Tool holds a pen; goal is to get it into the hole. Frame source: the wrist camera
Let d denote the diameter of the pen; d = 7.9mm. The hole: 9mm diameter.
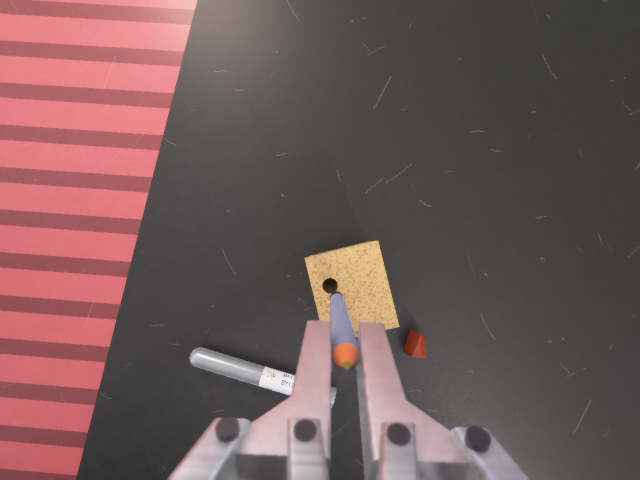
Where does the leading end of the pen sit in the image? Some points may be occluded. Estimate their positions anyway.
(336, 297)

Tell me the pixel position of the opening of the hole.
(330, 285)

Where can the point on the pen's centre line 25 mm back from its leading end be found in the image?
(337, 304)

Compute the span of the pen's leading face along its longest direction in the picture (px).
10

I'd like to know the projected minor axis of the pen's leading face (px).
10

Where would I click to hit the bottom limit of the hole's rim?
(330, 293)

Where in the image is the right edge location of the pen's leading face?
(341, 297)

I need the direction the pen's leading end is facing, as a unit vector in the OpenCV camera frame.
[0.02, 0.02, 1.00]

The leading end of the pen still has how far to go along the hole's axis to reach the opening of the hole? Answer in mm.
Unclear from nearly end-on: roughly 0 to 17 mm. A look from the side would settle it.

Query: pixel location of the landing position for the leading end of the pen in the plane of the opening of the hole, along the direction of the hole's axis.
(336, 297)

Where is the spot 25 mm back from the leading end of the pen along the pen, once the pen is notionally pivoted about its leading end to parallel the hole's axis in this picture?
(337, 304)

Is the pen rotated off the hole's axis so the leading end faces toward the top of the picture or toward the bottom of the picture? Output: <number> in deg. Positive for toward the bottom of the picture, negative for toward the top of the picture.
0.0

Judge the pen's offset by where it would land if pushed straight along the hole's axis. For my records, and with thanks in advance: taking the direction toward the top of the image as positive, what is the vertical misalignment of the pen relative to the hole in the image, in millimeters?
-6.6 mm
